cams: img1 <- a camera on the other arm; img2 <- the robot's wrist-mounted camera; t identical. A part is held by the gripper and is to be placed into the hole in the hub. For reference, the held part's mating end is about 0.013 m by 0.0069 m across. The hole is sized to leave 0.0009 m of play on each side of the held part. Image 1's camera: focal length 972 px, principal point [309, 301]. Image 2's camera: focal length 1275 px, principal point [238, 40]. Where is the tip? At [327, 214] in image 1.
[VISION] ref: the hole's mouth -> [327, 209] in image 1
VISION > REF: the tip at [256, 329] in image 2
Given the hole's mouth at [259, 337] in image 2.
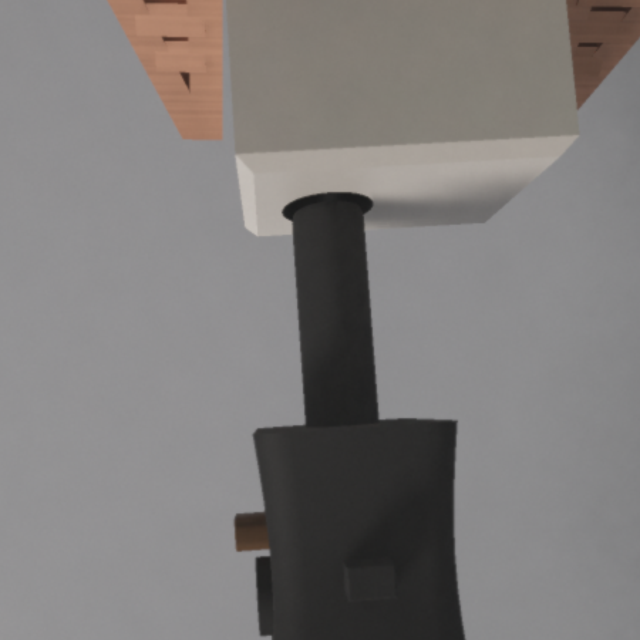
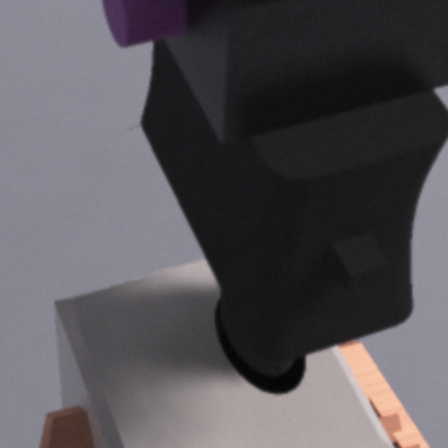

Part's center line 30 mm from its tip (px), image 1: [349, 533]
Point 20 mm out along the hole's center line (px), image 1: [342, 421]
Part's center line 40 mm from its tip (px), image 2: [282, 53]
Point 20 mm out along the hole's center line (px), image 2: [271, 214]
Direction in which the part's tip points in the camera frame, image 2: [-0.05, 0.75, 0.66]
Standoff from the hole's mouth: 0.3 mm
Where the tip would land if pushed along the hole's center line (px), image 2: [256, 331]
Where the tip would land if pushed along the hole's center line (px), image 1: [326, 211]

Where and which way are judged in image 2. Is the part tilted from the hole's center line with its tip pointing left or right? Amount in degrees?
0.0 degrees

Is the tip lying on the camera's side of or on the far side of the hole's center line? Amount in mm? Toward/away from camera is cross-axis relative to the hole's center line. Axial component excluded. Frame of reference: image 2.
Far side, 0.8 mm

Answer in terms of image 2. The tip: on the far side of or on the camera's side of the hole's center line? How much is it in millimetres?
Far side, 0.8 mm
